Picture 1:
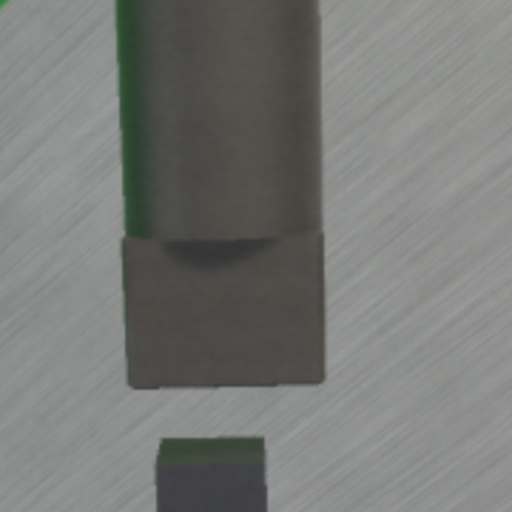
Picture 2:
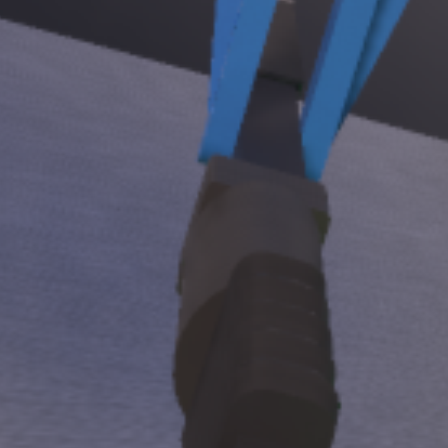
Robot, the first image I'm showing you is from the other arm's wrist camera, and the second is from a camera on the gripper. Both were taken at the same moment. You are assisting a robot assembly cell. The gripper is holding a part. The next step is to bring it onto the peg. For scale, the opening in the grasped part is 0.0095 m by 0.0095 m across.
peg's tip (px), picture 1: (211, 450)
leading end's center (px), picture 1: (228, 369)
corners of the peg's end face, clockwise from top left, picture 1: (161, 438), (264, 436), (266, 462), (154, 465)
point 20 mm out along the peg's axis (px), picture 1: (204, 216)
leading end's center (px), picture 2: (252, 223)
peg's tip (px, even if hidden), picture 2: (264, 206)
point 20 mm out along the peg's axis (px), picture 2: (266, 257)
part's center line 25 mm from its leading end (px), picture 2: (252, 294)
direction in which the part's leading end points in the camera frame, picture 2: [0.05, -0.33, 0.94]
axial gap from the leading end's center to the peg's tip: 7 mm
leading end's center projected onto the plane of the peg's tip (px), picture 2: (252, 207)
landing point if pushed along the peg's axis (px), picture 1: (230, 448)
